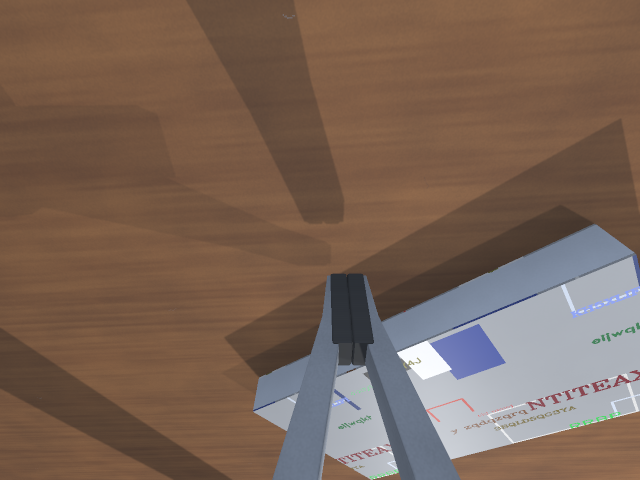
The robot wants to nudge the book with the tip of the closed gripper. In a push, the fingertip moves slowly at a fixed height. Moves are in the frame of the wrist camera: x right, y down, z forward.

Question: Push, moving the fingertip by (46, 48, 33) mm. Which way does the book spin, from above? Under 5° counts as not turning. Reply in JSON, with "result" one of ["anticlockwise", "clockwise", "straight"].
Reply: {"result": "straight"}

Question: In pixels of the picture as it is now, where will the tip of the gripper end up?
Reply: (424, 363)
